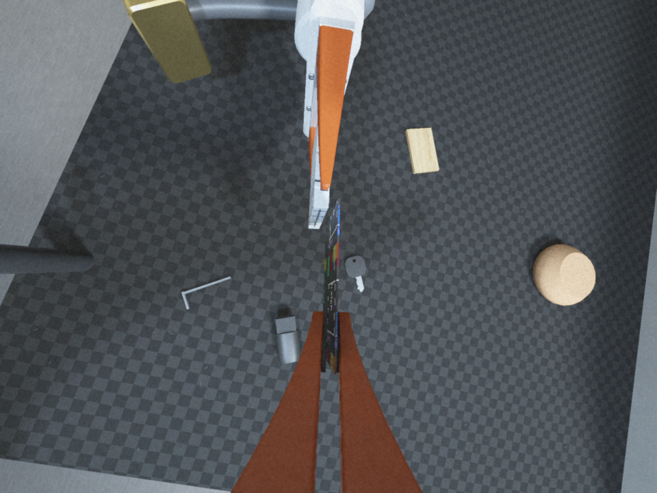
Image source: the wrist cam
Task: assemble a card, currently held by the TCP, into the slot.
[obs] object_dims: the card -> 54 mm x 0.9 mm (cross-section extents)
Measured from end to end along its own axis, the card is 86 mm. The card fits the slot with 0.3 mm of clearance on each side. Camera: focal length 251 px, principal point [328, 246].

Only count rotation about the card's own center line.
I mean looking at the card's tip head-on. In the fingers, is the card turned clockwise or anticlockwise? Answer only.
Anticlockwise
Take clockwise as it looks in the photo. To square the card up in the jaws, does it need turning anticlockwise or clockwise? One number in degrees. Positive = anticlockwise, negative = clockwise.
8
